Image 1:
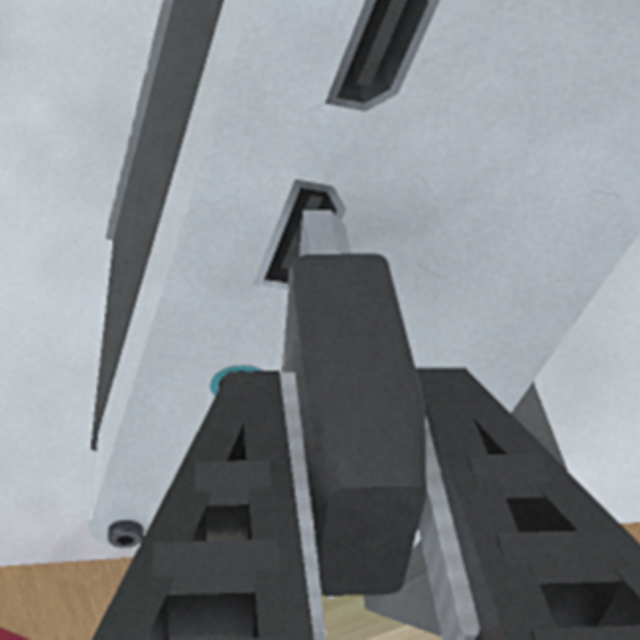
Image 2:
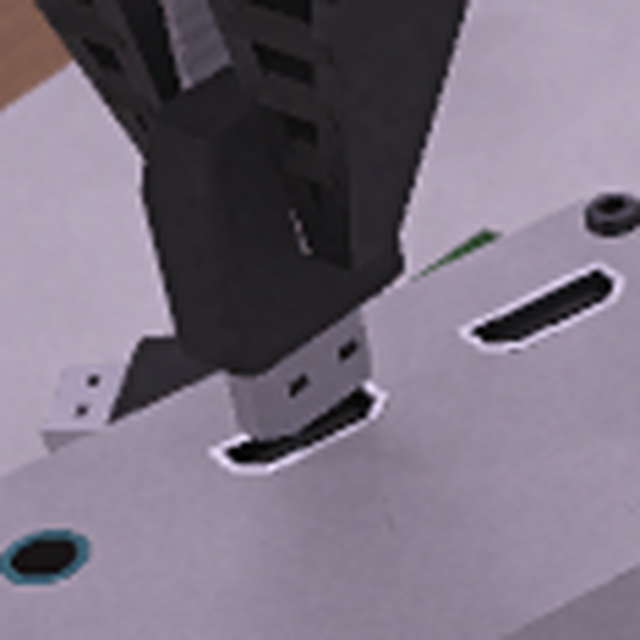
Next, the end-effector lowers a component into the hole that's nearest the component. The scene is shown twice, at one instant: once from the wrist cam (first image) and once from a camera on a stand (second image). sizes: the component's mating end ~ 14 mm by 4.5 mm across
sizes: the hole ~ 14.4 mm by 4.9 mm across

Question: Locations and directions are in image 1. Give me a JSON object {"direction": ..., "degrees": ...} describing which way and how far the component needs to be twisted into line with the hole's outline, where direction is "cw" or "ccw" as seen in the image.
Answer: {"direction": "cw", "degrees": 14}

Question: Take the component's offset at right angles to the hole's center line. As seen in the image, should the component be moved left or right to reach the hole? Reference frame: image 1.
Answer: Left

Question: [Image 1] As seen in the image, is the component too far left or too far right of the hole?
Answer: Too far right
